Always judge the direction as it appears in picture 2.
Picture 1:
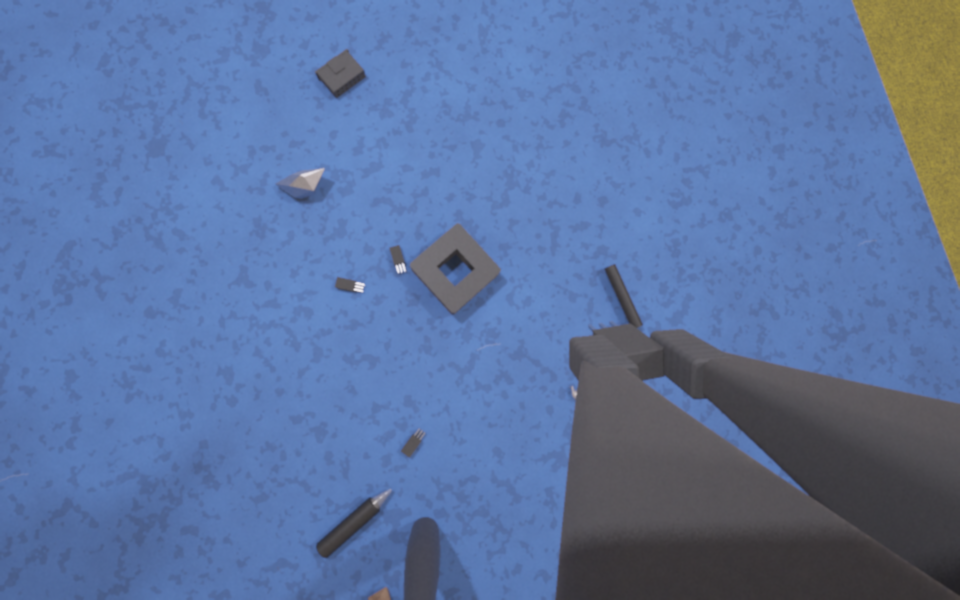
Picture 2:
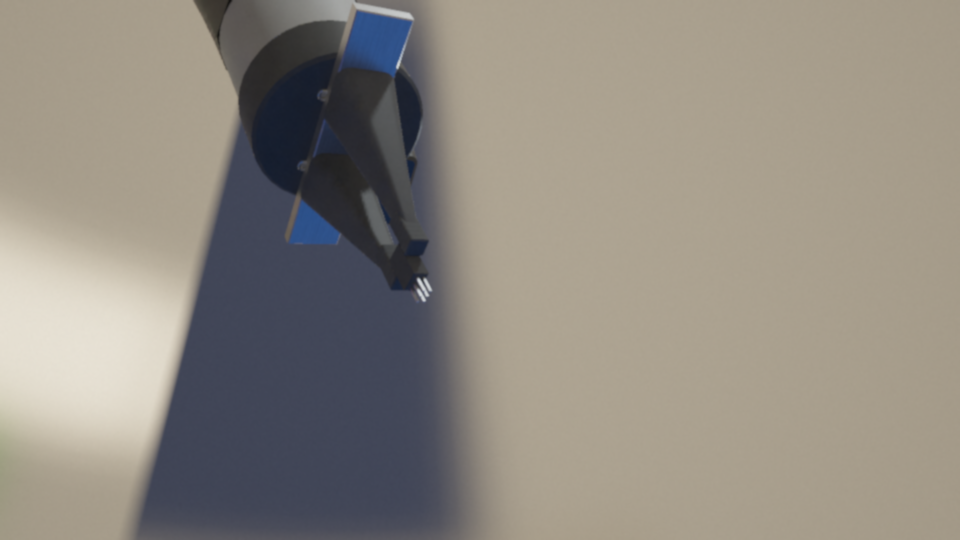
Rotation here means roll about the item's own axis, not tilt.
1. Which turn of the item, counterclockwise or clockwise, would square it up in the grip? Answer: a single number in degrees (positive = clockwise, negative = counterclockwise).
-4.9
